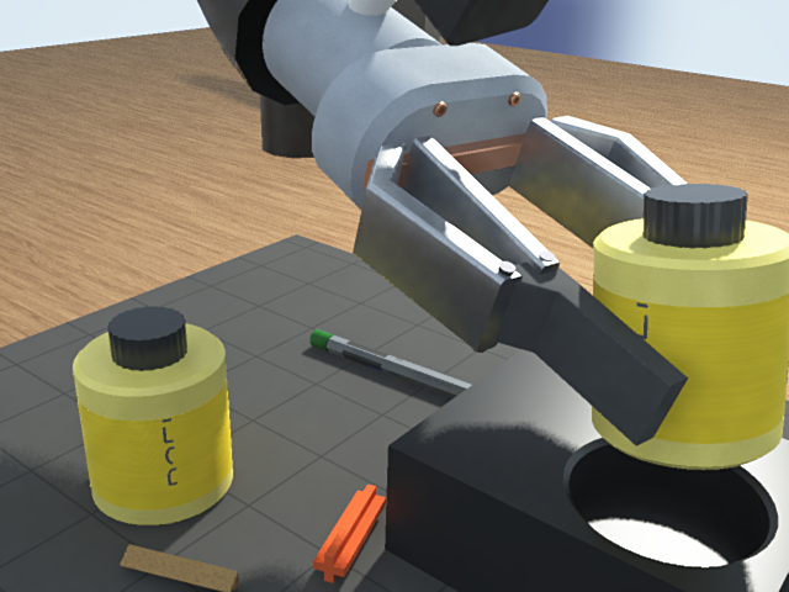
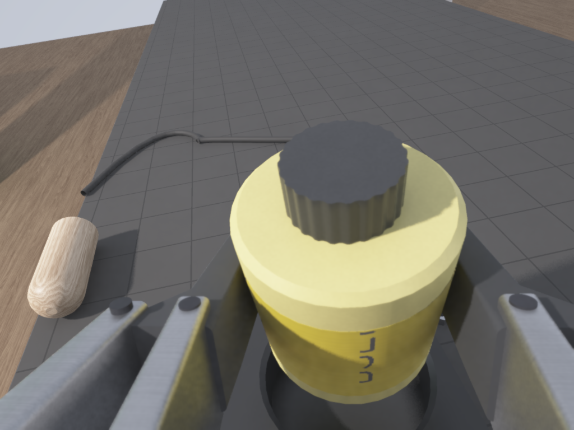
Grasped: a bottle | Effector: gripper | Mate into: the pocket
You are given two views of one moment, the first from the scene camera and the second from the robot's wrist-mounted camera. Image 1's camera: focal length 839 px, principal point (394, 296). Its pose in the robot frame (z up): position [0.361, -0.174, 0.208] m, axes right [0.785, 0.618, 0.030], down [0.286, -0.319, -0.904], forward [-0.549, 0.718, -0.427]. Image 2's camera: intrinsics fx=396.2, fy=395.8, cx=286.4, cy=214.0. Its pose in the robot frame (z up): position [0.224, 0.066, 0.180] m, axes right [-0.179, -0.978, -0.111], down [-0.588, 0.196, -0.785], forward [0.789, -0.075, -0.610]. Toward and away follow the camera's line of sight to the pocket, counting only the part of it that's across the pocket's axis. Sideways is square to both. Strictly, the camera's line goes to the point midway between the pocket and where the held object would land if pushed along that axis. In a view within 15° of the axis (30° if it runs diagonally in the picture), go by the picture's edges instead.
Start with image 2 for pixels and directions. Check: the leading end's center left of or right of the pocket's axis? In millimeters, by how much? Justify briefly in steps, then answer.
Leading end at (347, 322), pocket at (345, 367)
Gap along the axis ≈ 25.2 mm
Pushed straight in, it lands at (348, 364)
Its miss has a component of 3.6 px right
Scale that way ≈ 2.73 px/mm
Offset = 3.6 / 2.73 = 1.3 mm
Answer: right, 1.3 mm

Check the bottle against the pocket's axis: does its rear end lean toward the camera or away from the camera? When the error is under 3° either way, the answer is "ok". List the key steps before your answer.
If it were straight, the bottle would be seen about 37° from end-on
It's seen about 28° from end-on
Its rear end leans 37 - 28 = 9° toward the camera, so its leading end points away from the camera
Answer: toward

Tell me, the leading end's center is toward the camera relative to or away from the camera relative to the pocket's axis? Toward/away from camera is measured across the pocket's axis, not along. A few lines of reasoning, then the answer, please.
Image 2: leading end at (347, 322), pocket at (345, 367)
Image 1: leading end at (683, 427), pocket at (667, 492)
Let g be the gap along the axis, d the offset away from image 2's camera, and s the offset to the right in image 2
s ≈ 1.3 mm
In image 2 it looks 14.2 mm out along the axis: 0.51 g + 0.86 d - 0.01 s = 14.2
In image 1 it looks 19.4 mm out along the axis: 0.81 g - 0.3 d - 0.5 s = 19.4
Solving: g = 25.3 mm, d = 1.5 mm
Answer: away

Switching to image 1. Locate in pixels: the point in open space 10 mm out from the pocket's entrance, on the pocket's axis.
(673, 465)

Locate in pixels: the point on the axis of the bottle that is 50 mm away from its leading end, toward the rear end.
(691, 264)

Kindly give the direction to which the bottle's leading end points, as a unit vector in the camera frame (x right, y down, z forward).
[0.06, 0.95, 0.30]

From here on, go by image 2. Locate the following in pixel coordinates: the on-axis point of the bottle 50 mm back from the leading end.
(343, 222)

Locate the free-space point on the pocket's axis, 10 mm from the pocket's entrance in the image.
(344, 352)

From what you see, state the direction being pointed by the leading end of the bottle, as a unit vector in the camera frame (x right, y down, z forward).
[0.13, 0.68, 0.73]

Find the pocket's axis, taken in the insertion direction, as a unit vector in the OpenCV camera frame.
[0.11, 0.78, 0.61]

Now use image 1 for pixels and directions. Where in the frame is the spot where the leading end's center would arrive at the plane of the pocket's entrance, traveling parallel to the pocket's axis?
(668, 496)
